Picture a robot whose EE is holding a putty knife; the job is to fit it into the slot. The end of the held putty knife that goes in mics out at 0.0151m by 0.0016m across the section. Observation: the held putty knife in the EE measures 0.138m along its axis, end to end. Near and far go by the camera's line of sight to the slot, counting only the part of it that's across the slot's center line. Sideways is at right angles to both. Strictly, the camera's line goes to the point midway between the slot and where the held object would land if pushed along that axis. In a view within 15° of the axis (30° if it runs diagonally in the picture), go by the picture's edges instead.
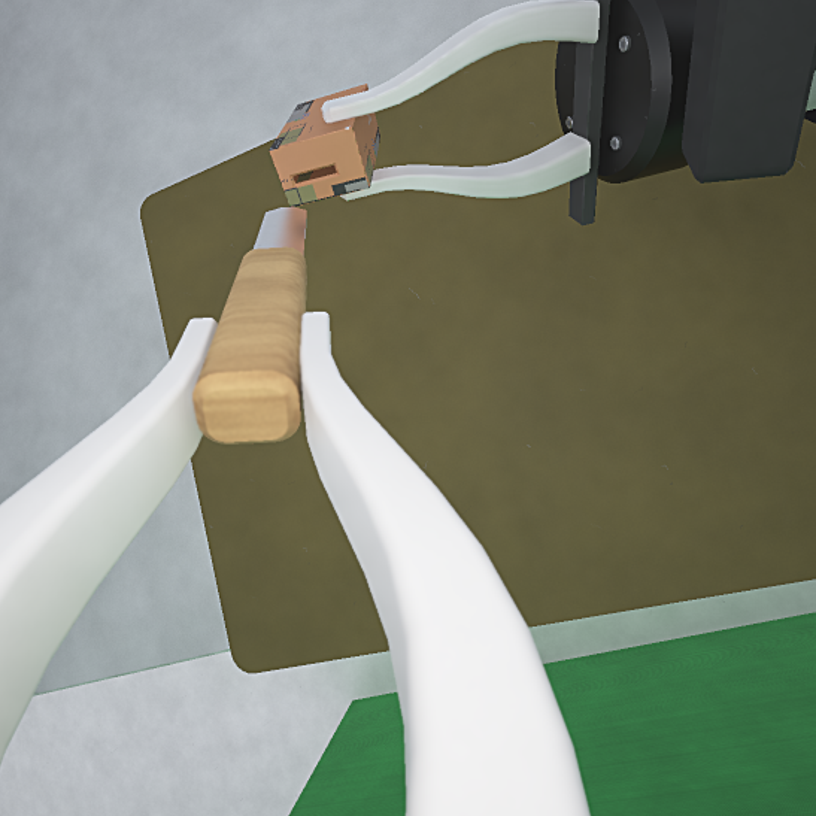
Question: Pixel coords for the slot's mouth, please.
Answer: (314, 175)

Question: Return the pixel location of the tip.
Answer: (287, 208)

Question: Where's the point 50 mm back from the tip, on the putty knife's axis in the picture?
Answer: (279, 248)

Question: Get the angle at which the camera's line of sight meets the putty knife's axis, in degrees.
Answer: 14°

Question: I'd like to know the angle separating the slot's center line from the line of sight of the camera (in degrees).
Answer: 24°

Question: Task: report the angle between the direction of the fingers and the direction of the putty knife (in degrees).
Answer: 0°

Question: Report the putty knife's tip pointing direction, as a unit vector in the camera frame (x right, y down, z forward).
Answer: [-0.01, -0.45, 0.89]

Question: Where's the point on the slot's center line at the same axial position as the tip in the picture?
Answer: (311, 181)

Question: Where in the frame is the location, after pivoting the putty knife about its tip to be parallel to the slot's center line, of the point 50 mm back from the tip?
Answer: (255, 277)

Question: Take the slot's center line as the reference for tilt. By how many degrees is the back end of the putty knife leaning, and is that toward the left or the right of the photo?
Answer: 3°, toward the right.

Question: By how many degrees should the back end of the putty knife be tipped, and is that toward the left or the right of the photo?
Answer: 3°, toward the left.

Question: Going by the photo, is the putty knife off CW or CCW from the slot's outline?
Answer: It's off 14° CW.

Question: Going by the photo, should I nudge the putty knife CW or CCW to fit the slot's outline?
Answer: Nudge it 14° CCW.

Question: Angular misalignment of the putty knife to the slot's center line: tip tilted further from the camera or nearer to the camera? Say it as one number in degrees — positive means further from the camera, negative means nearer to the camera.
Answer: 14

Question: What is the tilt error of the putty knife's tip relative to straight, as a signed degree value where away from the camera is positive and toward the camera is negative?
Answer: +14°

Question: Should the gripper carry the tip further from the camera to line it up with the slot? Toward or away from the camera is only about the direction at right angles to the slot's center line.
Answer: No

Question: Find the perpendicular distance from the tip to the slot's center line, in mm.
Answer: 15 mm
